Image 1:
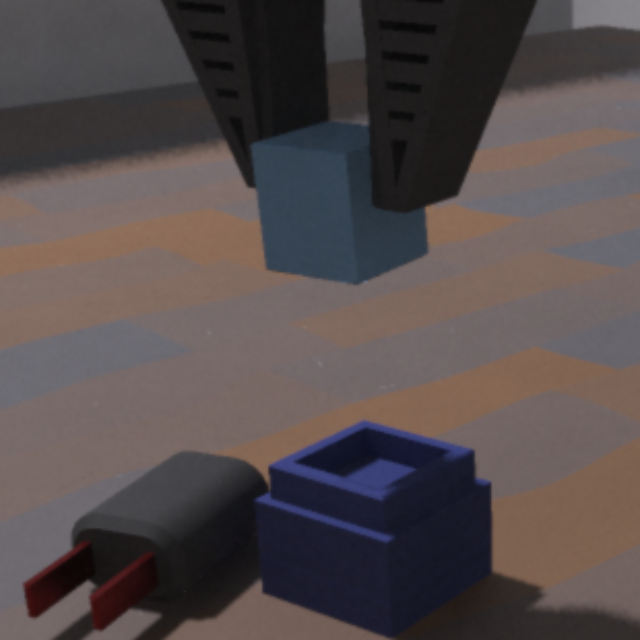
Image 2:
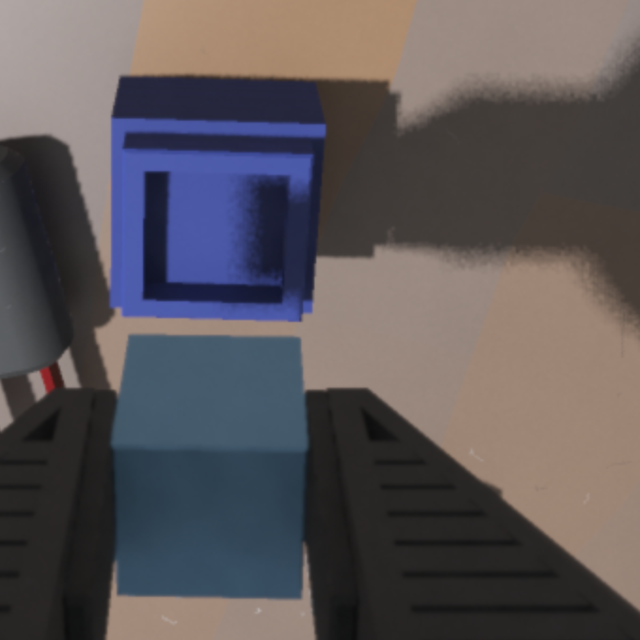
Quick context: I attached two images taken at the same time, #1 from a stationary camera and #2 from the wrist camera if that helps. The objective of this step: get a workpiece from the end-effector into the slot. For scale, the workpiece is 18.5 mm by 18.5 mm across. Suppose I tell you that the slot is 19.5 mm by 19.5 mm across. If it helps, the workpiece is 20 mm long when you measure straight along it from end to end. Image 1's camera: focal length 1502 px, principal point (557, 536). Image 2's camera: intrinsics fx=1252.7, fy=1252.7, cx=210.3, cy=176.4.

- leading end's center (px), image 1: (348, 262)
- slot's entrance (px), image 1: (372, 456)
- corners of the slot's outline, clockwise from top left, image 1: (292, 462), (365, 427), (451, 450), (380, 488)
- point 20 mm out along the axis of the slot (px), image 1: (367, 346)
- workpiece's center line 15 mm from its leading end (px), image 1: (339, 169)
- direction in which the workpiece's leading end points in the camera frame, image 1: [0.03, 0.89, 0.45]
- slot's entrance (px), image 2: (214, 239)
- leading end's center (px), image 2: (214, 405)
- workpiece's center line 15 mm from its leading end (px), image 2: (210, 492)
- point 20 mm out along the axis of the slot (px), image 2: (215, 311)
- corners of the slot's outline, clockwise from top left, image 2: (144, 170), (290, 175), (282, 304), (142, 300)
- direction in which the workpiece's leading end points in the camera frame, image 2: [0.03, -0.42, 0.91]
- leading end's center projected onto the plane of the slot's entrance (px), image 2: (213, 262)
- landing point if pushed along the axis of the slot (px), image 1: (359, 462)
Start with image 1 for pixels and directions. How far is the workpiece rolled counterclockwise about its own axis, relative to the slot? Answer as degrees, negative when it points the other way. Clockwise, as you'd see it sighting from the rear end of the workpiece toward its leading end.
+2
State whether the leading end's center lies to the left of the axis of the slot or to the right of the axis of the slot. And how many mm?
left, 2.4 mm
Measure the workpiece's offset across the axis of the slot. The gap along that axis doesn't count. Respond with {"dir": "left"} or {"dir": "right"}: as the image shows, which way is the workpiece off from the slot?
{"dir": "left"}
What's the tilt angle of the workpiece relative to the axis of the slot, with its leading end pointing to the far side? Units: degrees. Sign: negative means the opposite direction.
0
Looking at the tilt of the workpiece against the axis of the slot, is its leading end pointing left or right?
right
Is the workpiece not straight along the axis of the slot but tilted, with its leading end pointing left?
no
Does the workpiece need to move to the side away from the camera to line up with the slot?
Yes
